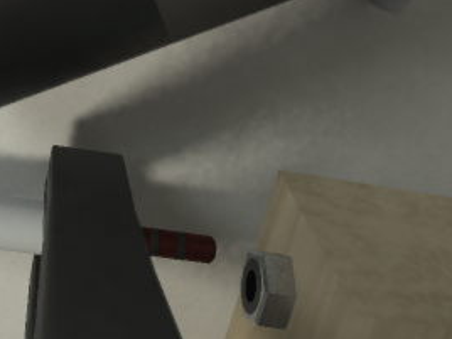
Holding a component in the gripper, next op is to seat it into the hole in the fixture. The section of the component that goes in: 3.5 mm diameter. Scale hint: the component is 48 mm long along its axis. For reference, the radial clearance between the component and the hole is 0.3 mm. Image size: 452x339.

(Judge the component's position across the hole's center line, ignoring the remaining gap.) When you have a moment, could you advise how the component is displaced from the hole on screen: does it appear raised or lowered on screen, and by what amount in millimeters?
Raised, 3.7 mm
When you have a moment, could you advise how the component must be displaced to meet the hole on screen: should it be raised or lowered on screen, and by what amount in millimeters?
Lowered, 3.7 mm
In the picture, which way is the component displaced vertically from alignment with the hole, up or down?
Up
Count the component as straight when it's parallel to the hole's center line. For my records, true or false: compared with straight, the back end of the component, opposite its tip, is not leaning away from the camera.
False
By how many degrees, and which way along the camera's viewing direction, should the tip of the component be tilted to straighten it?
4° away from the camera
